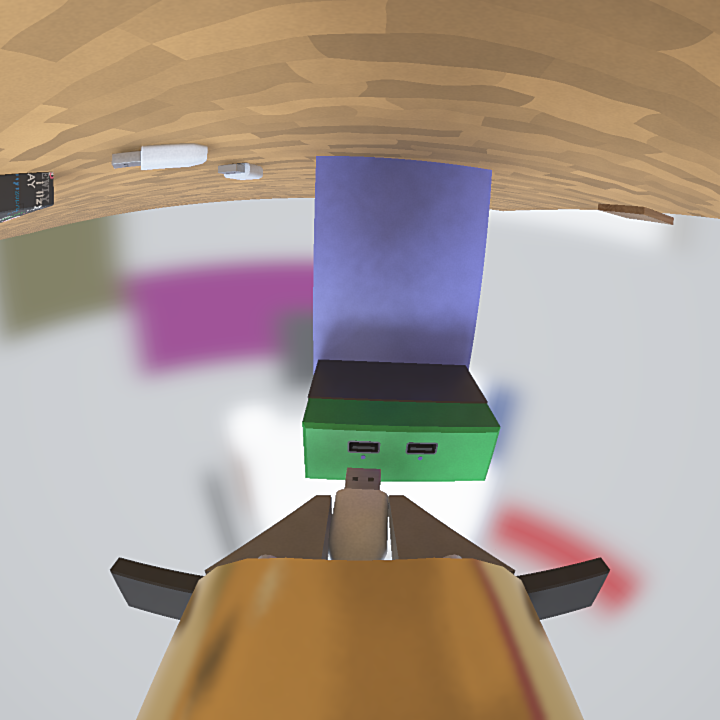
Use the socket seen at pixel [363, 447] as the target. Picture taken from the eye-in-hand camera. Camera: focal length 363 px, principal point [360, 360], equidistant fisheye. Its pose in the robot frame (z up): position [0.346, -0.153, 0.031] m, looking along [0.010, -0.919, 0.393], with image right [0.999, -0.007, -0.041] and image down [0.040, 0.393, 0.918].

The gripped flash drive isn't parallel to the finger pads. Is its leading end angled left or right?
right
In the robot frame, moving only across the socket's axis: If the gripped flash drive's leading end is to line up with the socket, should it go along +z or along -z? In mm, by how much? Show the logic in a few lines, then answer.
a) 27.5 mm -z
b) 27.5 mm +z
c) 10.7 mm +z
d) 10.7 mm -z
Move right ≈ -0.1 mm, along [1.00, 0.00, -0.05]
Move to the far side ≈ 10.7 mm, along [0.05, 0.00, 1.00]
z: -0.1 × -0.05 + 10.7 × 1.0 = 10.7 mm
Answer: c
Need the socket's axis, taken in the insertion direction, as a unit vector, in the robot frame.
[0.00, -1.00, 0.00]
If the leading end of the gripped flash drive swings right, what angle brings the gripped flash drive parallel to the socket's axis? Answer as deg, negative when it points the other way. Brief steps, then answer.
Leading end at [364, 472]
30 mm back along its center line: [358, 541]
If it were straight, that would be at [364, 538]
The difference has a component of 6.2 px left
At about 3.45 px/mm, that's 6.2 / 3.45 = 1.8 mm
Its tail end leans asin(1.8 / 30) = 3° that way, so its leading end points right
Answer: -3
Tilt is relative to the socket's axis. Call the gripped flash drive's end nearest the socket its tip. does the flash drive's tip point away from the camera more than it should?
no
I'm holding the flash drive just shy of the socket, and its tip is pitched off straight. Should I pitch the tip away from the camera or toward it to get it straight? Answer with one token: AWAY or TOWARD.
AWAY
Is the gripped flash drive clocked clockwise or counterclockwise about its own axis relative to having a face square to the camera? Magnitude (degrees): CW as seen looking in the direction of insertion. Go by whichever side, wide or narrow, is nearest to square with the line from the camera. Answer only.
counterclockwise, 3°
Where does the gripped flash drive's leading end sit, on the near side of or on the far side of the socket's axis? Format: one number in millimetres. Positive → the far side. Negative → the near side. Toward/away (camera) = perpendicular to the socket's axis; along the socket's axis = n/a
-10.7
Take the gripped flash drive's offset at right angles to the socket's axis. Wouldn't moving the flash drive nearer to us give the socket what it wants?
No
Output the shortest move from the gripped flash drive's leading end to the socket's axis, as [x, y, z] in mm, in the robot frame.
[0.5, 0.0, 10.7]
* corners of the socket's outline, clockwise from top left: [349, 441], [378, 442], [378, 452], [348, 451]
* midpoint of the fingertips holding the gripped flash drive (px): [359, 502]
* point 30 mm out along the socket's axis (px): [363, 495]
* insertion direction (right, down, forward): [0.01, -0.39, 0.92]
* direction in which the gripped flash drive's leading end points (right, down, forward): [0.07, -0.45, 0.89]
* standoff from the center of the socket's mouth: 29.2 mm
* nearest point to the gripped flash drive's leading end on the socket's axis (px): [363, 493]
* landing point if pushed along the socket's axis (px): [363, 426]
